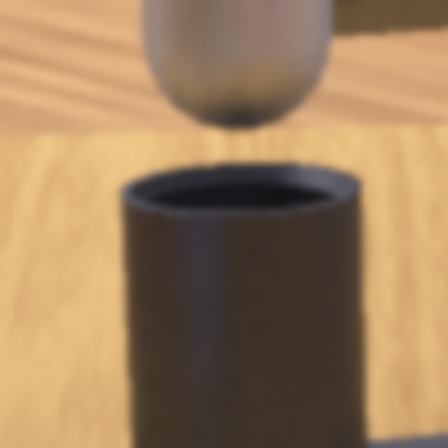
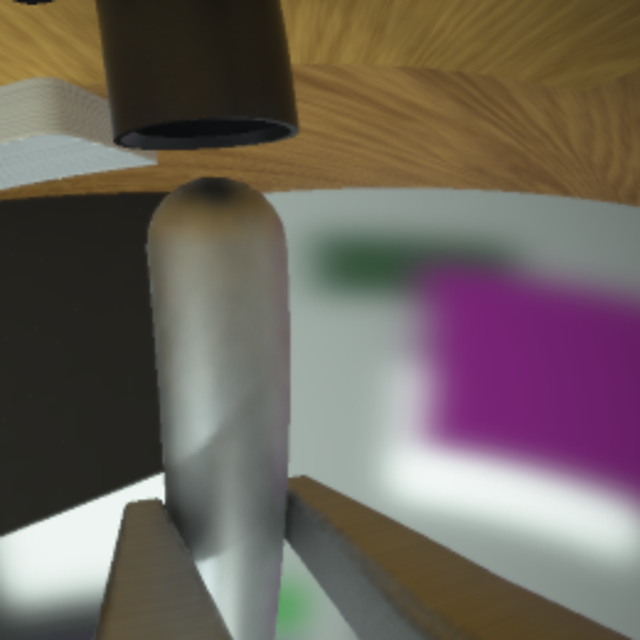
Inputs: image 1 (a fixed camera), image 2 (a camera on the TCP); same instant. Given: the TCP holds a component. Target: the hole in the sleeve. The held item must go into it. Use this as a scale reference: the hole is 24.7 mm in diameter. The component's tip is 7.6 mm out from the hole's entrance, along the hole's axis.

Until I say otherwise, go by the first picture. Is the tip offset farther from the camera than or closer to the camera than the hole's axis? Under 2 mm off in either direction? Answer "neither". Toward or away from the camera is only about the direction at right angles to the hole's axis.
neither
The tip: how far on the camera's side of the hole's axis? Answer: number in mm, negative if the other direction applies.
-0.1
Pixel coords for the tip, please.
(239, 128)
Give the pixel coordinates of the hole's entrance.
(241, 187)
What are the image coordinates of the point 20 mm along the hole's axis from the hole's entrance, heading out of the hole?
(236, 30)
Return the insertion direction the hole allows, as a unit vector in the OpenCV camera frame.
[0.03, 0.92, 0.40]
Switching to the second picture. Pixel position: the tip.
(211, 178)
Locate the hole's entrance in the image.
(206, 135)
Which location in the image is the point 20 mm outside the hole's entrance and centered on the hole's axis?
(216, 249)
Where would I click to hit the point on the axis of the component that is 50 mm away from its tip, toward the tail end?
(225, 452)
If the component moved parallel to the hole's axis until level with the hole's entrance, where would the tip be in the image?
(206, 135)
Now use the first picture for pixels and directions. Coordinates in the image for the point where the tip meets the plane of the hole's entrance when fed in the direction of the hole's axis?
(241, 187)
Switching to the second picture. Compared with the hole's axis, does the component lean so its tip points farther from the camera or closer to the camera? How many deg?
0.0 degrees
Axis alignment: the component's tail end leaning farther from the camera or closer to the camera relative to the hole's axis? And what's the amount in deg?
0.0 degrees
